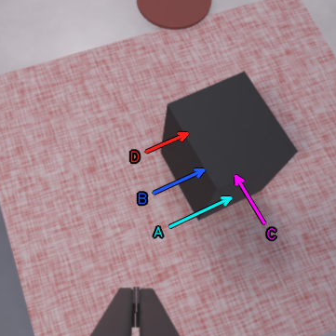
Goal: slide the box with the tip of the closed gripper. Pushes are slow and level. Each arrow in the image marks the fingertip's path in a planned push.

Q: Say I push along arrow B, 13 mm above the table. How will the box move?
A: It slides along with almost no turn.
